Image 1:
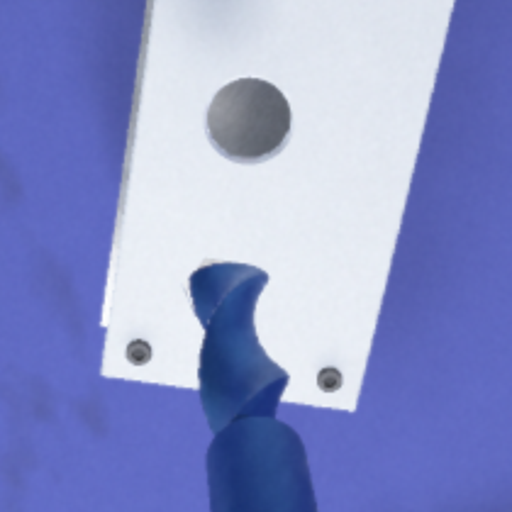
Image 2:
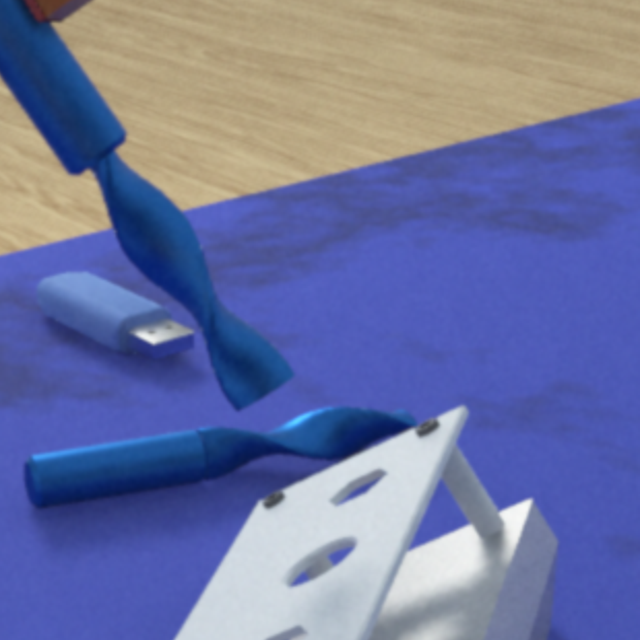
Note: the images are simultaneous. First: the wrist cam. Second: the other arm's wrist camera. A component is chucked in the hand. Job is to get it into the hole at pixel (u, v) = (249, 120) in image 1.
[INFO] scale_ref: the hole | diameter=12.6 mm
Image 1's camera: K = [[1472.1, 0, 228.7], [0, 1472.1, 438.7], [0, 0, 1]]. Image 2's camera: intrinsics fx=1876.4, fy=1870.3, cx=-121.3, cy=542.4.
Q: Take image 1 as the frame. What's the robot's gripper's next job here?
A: Tilt the component's rear end 2° left and 2° to the near side, pivoting on its leading end. Move the component 4.6 mm right and 14.4 mm to the near side. Then slide it straight in.
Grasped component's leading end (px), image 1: (228, 278)
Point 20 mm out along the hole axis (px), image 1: (254, 165)
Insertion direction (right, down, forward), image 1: [-0.02, -0.50, 0.87]
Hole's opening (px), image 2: (319, 561)
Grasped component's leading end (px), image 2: (265, 393)
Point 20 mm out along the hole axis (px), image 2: (250, 457)
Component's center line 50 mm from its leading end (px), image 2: (85, 136)
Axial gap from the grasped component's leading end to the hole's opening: 24.5 mm
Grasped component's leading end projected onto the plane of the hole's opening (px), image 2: (346, 517)
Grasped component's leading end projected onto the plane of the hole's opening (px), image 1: (225, 214)
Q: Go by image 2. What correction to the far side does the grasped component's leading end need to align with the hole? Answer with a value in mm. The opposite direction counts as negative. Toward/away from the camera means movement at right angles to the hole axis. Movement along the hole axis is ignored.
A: -13.2
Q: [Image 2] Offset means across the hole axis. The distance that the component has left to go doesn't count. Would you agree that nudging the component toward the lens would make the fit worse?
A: No
